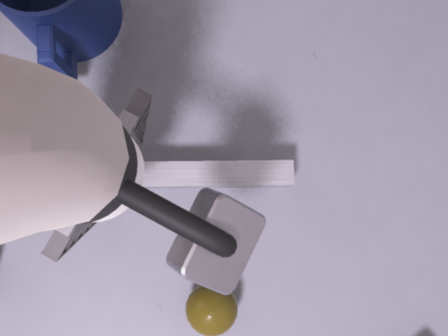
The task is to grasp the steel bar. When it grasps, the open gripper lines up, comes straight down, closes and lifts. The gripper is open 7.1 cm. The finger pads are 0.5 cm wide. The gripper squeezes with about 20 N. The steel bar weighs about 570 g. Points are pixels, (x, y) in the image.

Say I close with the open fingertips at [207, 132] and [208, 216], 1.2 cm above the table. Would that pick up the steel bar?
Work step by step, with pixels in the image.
Way in: clear.
The fingers overlap it by 1.4 cm from their tips.
Width at the pads: 1.9 cm
Once gripped, the pads press on it head-on.
Weight: about 570 g
Center of mass: [210, 174], 0.2 cm horizontally from the middle of where it's gripped
The pads can hold that.
Answer: Yes
